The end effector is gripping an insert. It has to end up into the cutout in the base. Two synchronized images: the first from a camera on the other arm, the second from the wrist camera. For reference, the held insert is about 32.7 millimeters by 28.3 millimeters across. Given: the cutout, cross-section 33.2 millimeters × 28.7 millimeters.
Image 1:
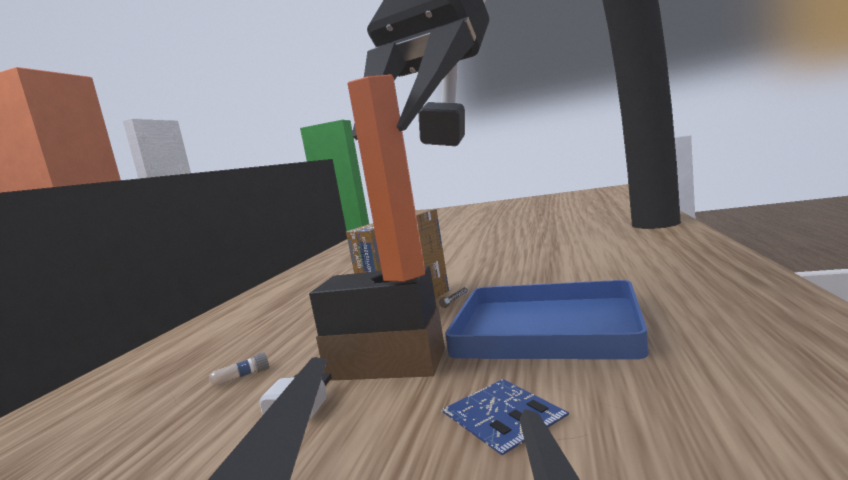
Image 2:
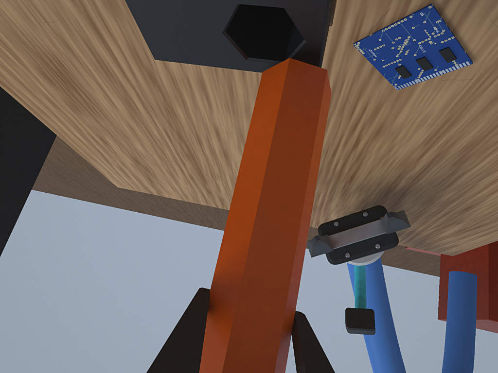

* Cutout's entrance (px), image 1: [392, 276]
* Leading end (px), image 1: [404, 274]
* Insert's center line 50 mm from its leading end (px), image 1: [392, 204]
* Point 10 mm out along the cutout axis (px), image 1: [390, 263]
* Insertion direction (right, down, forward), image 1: [0.16, 0.97, 0.18]
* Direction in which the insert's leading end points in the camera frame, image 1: [0.16, 0.96, 0.21]
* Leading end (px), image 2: [297, 81]
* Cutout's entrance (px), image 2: [263, 37]
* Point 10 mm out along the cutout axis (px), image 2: [258, 56]
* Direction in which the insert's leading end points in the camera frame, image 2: [0.21, -0.93, 0.30]
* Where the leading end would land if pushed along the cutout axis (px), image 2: [299, 72]
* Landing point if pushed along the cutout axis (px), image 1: [406, 281]
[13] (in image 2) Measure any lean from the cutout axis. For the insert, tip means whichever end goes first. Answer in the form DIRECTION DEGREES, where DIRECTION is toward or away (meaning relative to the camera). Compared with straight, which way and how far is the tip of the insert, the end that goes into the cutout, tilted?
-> toward 1.9
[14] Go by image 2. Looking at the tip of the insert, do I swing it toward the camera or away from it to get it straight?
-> Away
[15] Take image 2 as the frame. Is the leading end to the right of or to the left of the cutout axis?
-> Right
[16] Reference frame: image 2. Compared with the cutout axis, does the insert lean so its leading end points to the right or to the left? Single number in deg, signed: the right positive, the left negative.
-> -0.9
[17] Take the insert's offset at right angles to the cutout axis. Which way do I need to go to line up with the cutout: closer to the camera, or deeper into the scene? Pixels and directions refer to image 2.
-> Closer to the camera.
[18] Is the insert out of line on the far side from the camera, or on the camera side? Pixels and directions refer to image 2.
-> On the far side from the camera, 16 mm.
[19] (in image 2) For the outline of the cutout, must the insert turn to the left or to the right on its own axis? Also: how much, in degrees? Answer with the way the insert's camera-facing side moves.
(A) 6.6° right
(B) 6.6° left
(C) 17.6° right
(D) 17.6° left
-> D
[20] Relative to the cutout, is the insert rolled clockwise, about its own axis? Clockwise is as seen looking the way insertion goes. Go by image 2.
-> Yes
